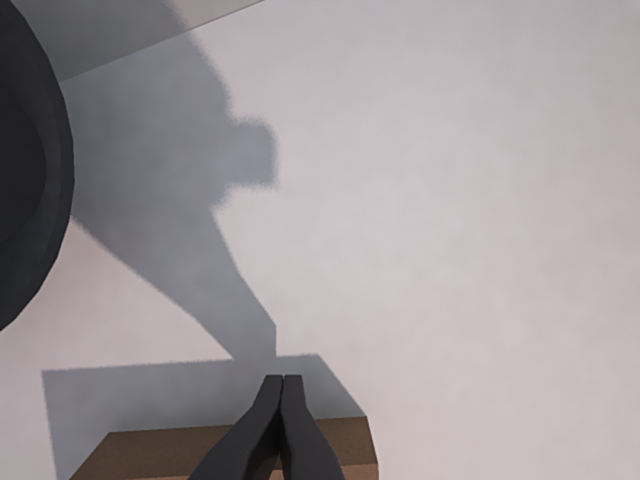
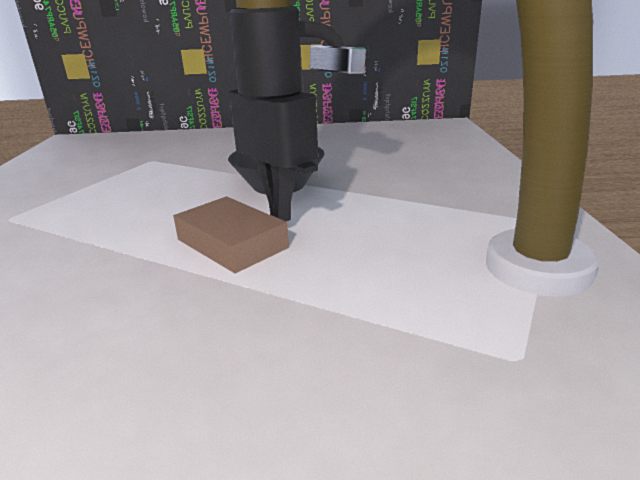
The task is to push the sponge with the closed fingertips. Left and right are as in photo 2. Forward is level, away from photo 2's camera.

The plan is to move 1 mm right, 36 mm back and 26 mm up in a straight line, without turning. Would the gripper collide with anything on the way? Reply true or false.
true
